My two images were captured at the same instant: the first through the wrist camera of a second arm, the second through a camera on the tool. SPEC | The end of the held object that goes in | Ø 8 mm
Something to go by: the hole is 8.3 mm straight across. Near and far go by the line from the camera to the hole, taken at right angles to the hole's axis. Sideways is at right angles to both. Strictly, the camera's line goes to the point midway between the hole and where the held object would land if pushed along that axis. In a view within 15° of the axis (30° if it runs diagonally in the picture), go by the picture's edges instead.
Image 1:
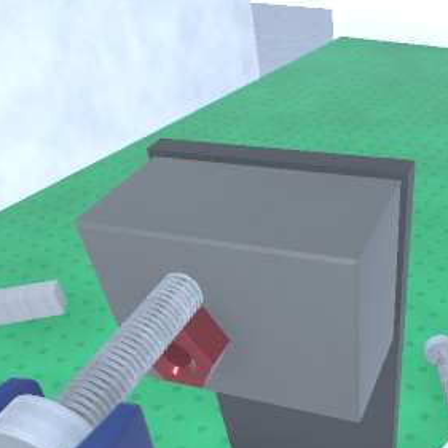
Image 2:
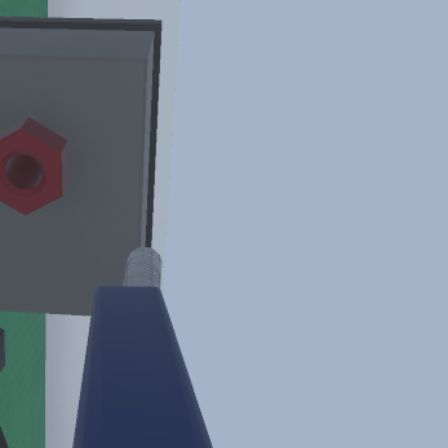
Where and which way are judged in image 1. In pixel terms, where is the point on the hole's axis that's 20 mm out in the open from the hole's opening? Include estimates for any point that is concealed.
(127, 418)

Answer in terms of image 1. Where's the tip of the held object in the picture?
(184, 290)

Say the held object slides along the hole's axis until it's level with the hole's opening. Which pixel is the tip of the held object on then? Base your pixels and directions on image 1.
(208, 262)

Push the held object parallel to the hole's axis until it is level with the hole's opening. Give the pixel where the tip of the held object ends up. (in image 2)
(146, 244)

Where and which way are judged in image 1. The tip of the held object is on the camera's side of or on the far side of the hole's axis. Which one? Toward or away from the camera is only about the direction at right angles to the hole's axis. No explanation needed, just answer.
Camera's side

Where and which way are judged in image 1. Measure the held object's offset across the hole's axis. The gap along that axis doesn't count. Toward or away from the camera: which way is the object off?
Toward the camera

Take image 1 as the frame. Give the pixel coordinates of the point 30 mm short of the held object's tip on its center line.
(85, 405)

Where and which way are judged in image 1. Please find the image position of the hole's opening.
(173, 358)

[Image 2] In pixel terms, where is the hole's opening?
(22, 174)

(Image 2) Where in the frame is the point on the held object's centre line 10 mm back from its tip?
(141, 283)

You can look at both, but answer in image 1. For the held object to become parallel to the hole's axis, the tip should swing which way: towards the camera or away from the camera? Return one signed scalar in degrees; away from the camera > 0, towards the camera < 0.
0

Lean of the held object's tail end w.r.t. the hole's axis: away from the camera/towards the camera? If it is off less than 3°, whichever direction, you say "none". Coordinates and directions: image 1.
none

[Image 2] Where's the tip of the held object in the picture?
(144, 262)

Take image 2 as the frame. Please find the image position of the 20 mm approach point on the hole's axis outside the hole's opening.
(2, 207)

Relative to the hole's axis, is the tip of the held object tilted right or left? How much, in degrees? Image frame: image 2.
0°

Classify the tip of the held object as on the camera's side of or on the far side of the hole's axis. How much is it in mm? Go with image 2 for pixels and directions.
Far side, 6.9 mm

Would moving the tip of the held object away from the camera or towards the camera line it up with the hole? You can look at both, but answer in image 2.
Towards
